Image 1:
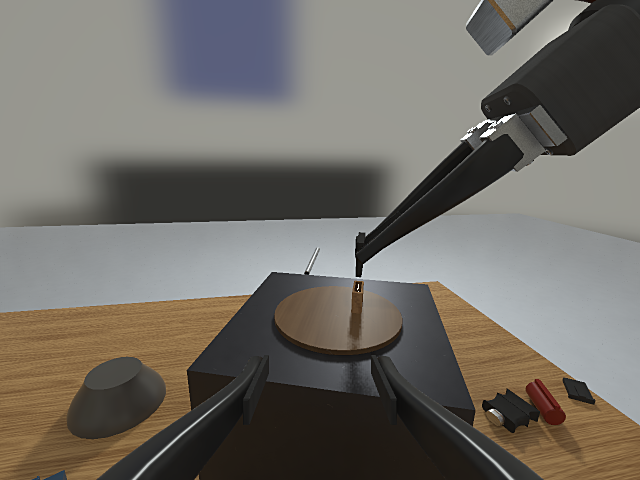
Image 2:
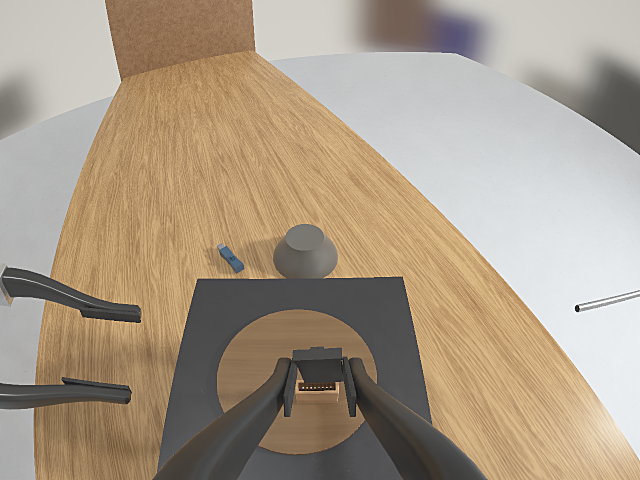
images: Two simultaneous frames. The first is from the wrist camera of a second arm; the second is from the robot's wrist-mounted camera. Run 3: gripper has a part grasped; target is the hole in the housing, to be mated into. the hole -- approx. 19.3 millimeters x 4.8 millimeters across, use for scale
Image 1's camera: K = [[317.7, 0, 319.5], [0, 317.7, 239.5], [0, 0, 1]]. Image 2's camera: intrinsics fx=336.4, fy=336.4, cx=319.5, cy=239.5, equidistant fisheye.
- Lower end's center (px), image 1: (359,271)
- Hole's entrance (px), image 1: (358,286)
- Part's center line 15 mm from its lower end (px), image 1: (360,253)
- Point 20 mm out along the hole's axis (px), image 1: (359,261)
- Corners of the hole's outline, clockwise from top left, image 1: (355,281), (362,281), (360,292), (354,291)
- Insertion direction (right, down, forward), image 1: [-0.02, 0.96, 0.27]
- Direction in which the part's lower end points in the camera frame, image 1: [0.00, 0.92, 0.38]
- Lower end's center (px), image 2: (324,378)
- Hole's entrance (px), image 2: (316,386)
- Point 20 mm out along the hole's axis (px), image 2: (316,371)
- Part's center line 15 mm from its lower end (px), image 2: (320,366)
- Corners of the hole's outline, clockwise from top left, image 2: (298,382), (335,381), (336,390), (297,391)
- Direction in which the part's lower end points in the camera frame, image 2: [0.12, 0.71, 0.70]
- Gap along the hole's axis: 10.9 mm
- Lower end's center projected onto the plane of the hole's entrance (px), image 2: (323,386)
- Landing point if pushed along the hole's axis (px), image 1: (358,284)

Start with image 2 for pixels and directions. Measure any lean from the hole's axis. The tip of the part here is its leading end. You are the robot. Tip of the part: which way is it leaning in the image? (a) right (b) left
a

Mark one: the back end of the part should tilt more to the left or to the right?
right

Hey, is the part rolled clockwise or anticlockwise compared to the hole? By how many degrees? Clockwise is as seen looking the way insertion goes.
Clockwise, 1 degree

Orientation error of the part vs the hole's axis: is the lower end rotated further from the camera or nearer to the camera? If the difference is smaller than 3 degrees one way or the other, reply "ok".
ok

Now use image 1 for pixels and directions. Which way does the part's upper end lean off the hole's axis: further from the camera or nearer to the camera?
Nearer
